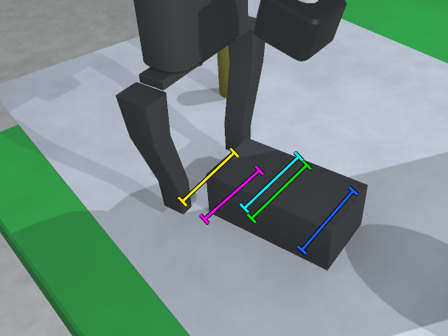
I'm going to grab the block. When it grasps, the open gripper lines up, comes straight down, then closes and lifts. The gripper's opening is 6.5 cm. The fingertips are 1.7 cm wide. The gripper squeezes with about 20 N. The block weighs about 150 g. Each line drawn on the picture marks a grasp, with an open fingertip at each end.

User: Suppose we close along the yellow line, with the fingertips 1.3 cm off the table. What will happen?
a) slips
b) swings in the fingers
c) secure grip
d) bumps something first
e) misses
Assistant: e
